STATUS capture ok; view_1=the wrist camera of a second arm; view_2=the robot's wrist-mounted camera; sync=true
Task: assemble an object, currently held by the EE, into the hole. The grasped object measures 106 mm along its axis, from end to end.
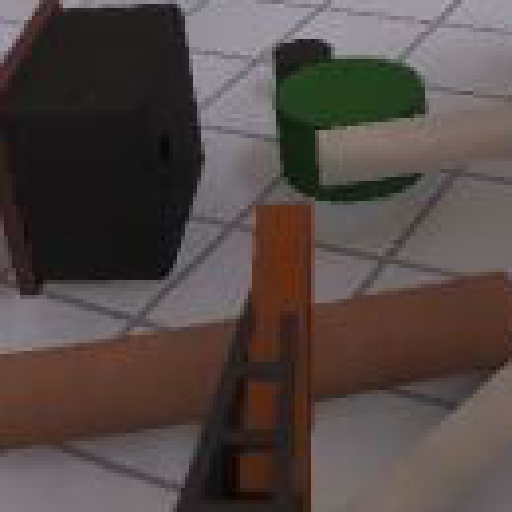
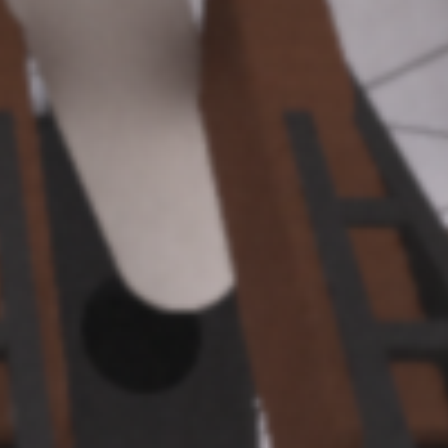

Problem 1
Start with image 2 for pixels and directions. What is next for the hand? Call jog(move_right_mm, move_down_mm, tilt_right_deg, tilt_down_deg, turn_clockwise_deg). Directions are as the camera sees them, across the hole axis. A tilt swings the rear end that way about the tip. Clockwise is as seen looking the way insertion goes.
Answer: jog(0.6, 0.7, 13, 1, 0)
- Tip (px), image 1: [319, 159]
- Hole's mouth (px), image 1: [165, 163]
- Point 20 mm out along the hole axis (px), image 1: [259, 160]
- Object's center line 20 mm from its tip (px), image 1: [414, 145]
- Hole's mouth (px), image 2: [141, 331]
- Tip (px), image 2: [179, 243]
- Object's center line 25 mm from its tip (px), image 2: [153, 163]
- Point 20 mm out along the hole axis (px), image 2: [167, 284]
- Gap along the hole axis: 32.4 mm
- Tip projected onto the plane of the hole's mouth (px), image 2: [135, 324]
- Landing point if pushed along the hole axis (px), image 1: [166, 165]
